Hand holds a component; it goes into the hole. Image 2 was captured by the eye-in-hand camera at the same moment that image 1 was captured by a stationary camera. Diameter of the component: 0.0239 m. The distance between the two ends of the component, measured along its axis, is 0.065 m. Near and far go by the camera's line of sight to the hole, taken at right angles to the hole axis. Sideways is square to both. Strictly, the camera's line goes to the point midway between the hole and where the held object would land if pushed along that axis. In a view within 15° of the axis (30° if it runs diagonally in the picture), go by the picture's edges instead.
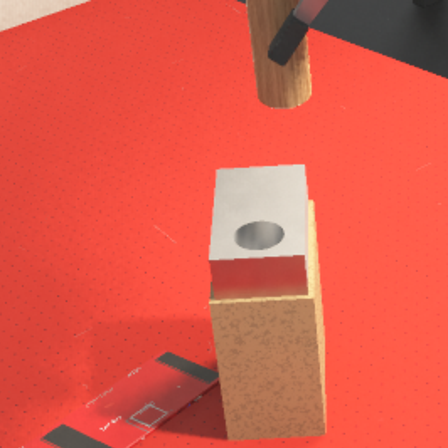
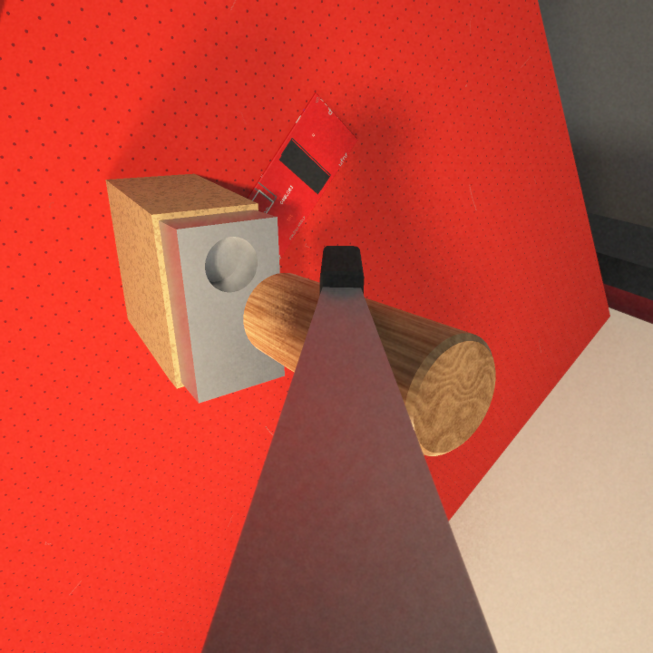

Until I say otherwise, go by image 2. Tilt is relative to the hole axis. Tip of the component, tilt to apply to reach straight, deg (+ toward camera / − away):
2°
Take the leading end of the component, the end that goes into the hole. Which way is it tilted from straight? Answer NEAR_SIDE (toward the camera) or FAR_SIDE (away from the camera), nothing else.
FAR_SIDE
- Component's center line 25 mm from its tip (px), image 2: (329, 337)
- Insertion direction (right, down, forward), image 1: [0.05, 0.72, 0.69]
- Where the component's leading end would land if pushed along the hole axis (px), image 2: (187, 257)
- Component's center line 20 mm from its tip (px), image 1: (280, 54)
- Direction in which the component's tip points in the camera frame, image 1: [0.05, 0.68, 0.73]
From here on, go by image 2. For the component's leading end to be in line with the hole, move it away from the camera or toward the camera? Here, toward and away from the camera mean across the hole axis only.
Away
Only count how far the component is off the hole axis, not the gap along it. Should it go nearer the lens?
No
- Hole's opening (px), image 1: (258, 235)
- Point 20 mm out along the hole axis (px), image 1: (254, 200)
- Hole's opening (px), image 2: (232, 265)
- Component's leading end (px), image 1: (284, 95)
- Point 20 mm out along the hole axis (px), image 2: (252, 276)
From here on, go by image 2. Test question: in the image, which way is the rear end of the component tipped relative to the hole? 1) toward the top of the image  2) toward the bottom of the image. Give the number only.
1
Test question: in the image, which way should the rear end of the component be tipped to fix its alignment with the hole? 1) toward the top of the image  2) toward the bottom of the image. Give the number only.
2
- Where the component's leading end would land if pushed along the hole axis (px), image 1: (298, 240)
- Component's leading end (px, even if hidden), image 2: (279, 313)
